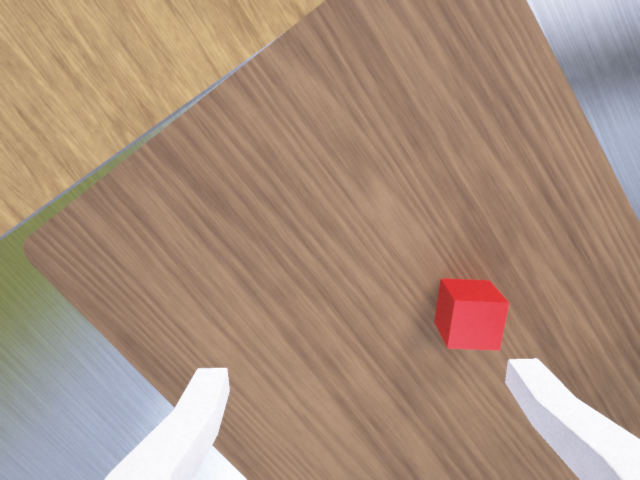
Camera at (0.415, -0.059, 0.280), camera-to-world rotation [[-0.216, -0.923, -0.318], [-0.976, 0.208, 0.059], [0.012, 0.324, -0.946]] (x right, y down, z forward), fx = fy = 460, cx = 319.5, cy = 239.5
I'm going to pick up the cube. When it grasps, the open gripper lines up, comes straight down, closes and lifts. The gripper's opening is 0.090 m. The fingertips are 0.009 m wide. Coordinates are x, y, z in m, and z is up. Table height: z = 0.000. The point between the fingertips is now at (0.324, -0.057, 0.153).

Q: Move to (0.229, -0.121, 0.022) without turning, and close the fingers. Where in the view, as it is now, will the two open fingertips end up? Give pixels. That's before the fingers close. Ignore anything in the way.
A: (400, 358) and (537, 354)

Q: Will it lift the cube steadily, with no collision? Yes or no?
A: No

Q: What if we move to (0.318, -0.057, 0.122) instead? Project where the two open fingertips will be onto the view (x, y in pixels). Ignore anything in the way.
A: (246, 343) and (476, 336)

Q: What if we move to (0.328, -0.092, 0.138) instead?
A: (332, 323) and (591, 315)
